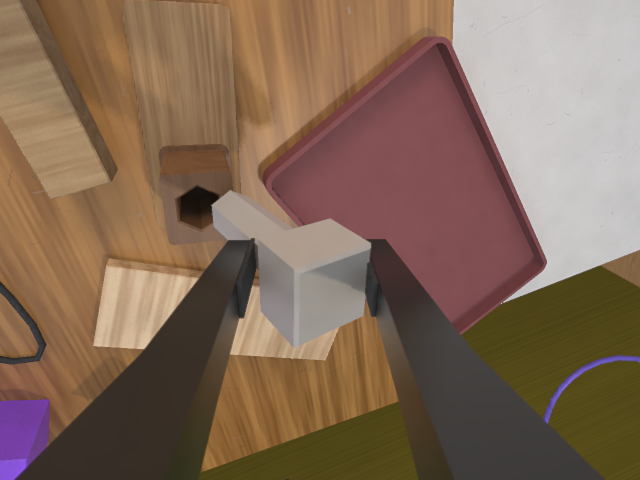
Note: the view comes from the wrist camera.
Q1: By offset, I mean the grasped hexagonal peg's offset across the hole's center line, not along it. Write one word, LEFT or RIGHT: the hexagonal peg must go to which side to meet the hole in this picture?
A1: LEFT
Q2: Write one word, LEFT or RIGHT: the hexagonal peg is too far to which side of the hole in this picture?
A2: RIGHT
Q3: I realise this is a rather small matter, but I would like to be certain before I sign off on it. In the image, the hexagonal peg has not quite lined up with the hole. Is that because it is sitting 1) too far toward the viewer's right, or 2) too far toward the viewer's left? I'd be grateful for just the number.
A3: 1
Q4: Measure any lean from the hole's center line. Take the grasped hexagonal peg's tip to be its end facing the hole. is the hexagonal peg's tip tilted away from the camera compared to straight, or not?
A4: no
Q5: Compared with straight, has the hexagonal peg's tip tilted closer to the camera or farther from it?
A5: Closer to the camera.
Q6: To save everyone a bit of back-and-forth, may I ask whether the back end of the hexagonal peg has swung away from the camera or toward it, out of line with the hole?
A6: Away
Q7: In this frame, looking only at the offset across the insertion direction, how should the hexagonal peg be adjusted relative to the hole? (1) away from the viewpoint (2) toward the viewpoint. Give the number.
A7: 2
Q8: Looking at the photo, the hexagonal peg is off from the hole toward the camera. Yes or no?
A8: No
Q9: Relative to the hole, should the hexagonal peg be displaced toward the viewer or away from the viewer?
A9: Toward the viewer
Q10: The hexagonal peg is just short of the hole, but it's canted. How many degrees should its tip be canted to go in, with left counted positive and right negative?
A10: -19°
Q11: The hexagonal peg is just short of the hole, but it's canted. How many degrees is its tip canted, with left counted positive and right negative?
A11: +19°
